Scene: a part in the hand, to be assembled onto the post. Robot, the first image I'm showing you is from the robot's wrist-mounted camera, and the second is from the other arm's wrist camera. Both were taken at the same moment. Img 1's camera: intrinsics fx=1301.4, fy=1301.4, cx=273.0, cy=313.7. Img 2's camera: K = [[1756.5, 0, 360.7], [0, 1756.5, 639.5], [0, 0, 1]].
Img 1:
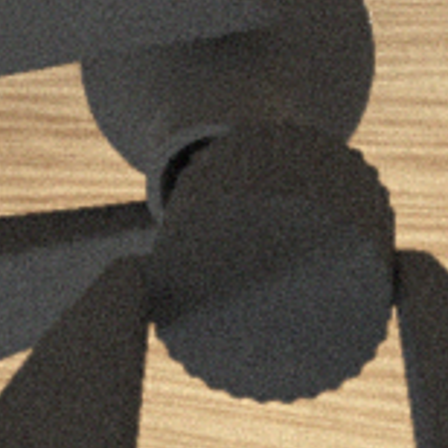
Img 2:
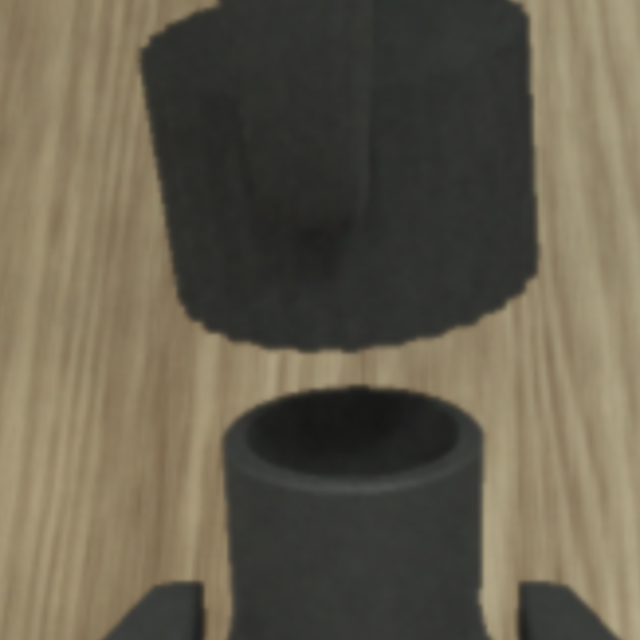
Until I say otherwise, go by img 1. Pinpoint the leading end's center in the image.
(281, 225)
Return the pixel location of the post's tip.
(222, 191)
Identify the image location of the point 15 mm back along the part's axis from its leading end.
(269, 294)
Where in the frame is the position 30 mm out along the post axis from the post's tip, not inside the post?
(216, 343)
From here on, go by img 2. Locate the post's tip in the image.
(352, 432)
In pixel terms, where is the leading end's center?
(357, 272)
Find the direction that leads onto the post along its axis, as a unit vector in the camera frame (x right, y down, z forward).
[0.02, 0.87, 0.50]
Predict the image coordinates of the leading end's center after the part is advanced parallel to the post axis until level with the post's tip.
(360, 395)
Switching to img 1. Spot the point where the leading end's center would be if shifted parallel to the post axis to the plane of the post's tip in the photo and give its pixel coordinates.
(280, 184)
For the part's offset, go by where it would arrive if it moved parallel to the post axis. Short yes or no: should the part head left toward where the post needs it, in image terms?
Yes
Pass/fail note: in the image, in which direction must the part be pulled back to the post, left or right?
Left
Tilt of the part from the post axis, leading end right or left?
right
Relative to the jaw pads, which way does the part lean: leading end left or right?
right
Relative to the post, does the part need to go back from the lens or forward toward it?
Back from the lens, 1.0 mm.
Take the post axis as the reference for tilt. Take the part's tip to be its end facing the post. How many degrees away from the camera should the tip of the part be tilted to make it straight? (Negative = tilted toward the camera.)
-3°
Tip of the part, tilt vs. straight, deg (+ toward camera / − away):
-3°
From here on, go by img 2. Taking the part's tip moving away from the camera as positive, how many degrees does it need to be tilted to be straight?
-5°
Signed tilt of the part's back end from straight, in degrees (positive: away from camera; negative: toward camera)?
-5°
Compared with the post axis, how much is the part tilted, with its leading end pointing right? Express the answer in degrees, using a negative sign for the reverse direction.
4
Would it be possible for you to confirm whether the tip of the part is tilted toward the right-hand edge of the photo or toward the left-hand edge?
It is tilted toward the right-hand edge.
